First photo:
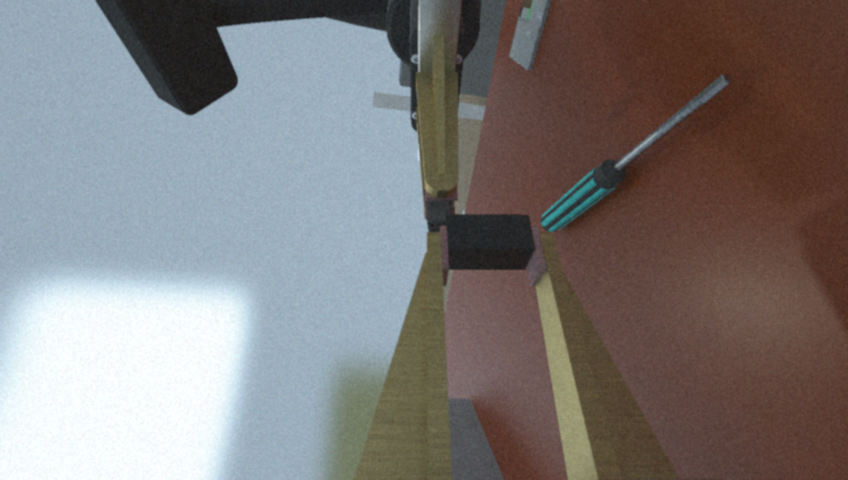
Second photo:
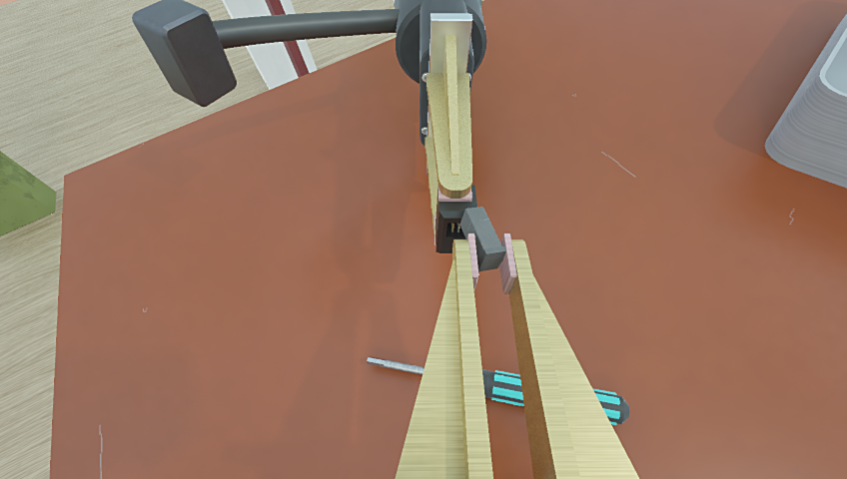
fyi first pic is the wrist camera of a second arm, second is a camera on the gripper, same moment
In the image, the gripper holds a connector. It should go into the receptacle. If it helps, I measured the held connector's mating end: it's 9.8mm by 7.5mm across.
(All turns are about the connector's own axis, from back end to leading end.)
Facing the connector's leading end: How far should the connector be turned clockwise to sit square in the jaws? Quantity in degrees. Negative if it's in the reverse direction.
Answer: 8
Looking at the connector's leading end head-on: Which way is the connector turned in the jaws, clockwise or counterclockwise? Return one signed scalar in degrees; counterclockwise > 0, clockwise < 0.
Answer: 8
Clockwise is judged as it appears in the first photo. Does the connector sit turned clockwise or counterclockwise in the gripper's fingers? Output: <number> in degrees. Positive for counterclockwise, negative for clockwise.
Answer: 8
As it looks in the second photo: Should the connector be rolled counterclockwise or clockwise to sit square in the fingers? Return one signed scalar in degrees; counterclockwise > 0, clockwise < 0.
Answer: 8
